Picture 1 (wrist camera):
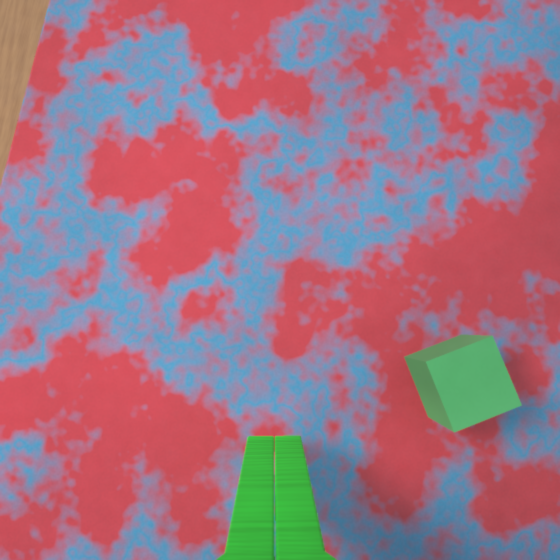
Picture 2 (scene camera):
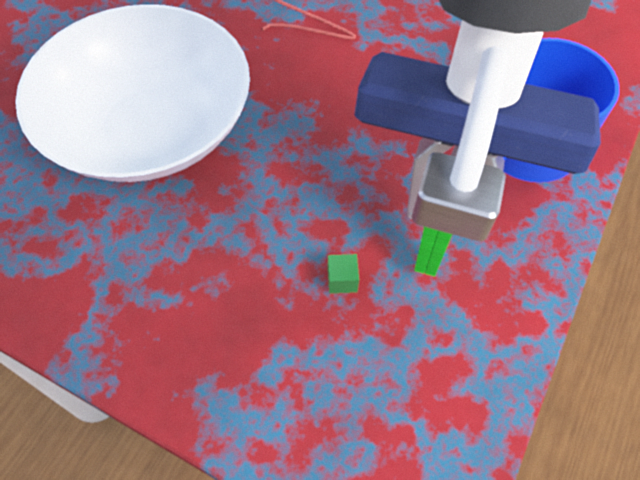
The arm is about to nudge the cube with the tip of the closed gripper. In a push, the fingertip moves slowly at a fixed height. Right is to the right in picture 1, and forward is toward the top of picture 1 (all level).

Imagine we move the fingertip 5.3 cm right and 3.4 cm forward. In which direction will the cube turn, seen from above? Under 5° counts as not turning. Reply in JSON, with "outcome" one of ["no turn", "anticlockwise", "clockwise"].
{"outcome": "clockwise"}

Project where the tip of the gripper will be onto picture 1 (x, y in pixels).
(441, 354)

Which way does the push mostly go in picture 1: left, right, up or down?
right

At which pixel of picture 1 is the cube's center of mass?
(458, 379)
